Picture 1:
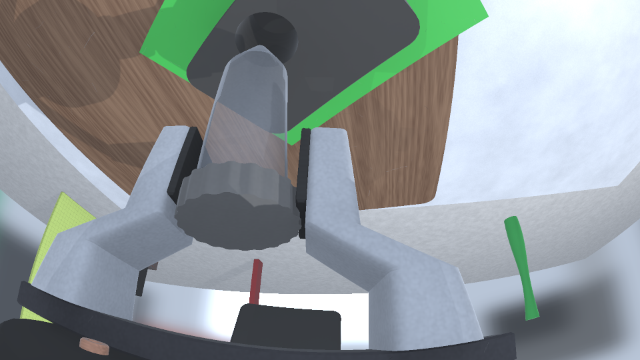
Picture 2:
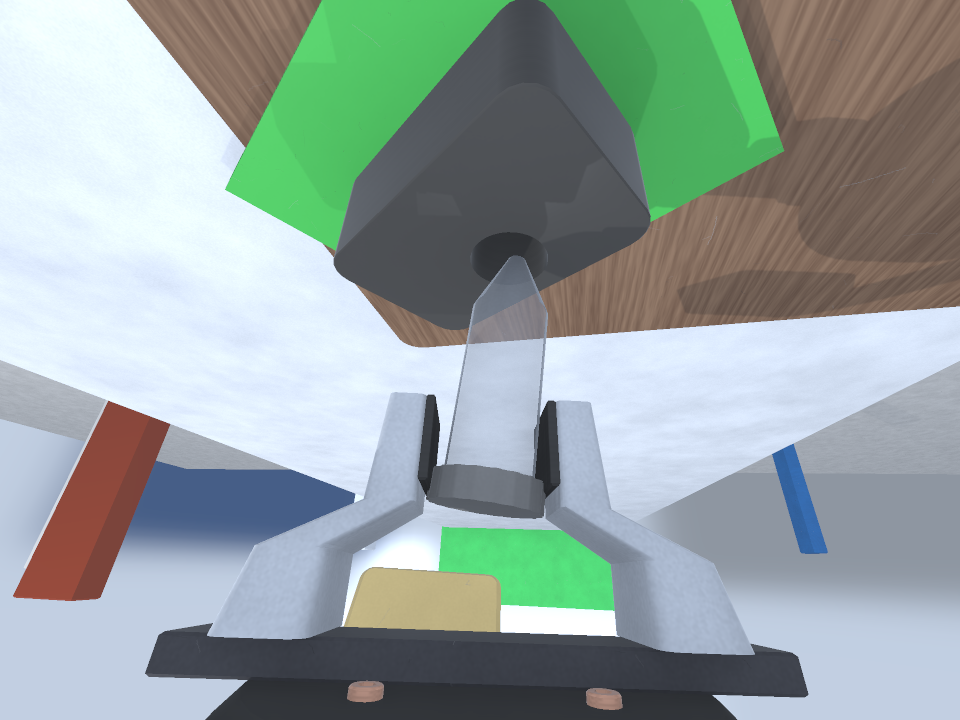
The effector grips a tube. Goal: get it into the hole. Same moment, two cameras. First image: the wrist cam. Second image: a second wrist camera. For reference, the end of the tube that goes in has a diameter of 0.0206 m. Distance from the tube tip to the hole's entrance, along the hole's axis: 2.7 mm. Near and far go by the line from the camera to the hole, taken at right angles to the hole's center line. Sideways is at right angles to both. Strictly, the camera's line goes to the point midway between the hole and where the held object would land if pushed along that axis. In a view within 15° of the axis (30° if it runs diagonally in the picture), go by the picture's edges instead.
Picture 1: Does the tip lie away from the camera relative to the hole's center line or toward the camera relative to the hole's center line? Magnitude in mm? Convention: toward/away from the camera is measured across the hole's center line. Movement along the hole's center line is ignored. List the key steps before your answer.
Picture 1: tip at (260,51), hole at (266,40)
Picture 2: tip at (516,261), hole at (509,260)
Let g be the gap along the axis, d the offset away from picture 1's camera, and s the offset to the right in picture 1
s ≈ -0.7 mm
In picture 1 it looks 4.4 mm out along the axis: 0.49 g + 0.87 d + 0.01 s = 4.4
In picture 2 it looks 0.2 mm out along the axis: 0.76 g - 0.58 d - 0.31 s = 0.2
Solving: g = 2.7 mm, d = 3.6 mm
=> Away, 3.6 mm
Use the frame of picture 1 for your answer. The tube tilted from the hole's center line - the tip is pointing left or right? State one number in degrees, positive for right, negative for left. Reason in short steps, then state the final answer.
Tip at (260,51)
50 mm back along its center line: (244,153)
If it were straight, that would be at (224,155)
The difference has a component of 18.2 px right
At about 4.09 px/mm, that's 18.2 / 4.09 = 4.4 mm
Its back end leans asin(4.4 / 50) = 5° that way, so its tip points left
=> -5
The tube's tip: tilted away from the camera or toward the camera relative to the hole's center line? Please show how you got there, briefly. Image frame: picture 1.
Tip at (260,51)
50 mm back along its center line: (244,153)
If it were straight, that would be at (224,155)
The difference has a component of 6.6 px toward the camera
At about 2.53 px/mm, that's 6.6 / 2.53 = 2.6 mm
Its back end leans asin(2.6 / 50) = 3° that way, so its tip points away from the camera
=> Away
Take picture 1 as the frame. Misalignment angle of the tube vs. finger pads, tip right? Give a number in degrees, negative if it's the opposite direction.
-6
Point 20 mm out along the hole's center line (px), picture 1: (255,69)
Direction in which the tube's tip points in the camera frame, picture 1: [-0.08, -0.81, 0.58]
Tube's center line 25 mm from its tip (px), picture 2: (507,334)
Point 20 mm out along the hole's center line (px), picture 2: (508,316)
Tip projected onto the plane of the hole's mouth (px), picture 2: (516,254)
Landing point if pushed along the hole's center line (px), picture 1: (261,47)
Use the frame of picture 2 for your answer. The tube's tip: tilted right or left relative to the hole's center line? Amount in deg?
Right, 6°
